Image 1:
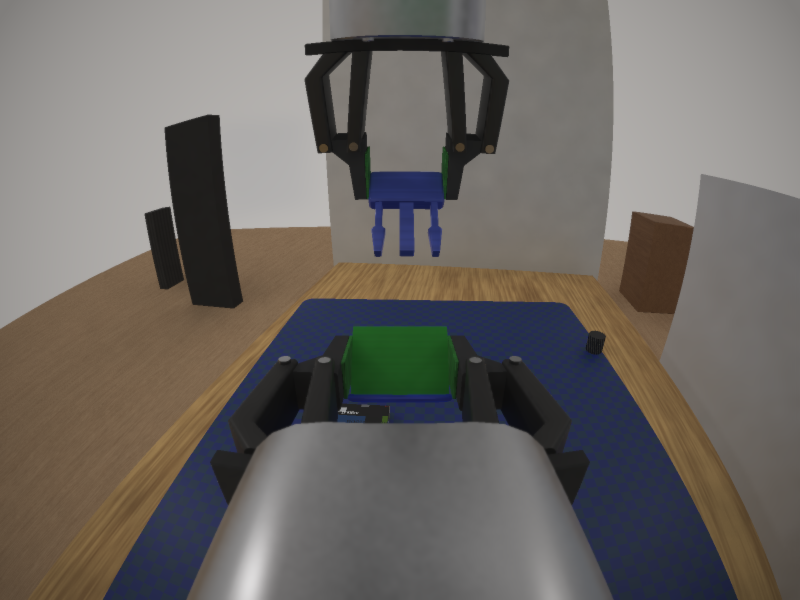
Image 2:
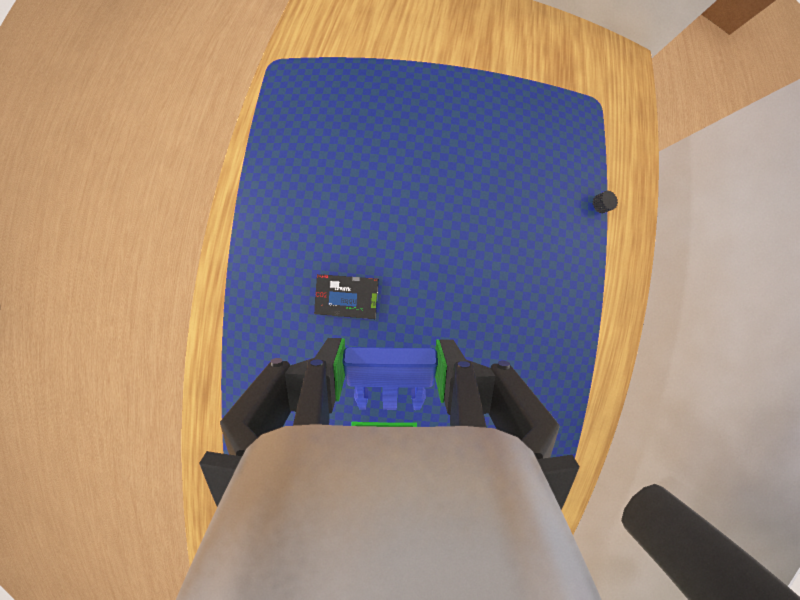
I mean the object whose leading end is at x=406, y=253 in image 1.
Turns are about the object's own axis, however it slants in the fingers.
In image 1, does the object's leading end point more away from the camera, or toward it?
Toward
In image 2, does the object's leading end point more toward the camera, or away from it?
Away
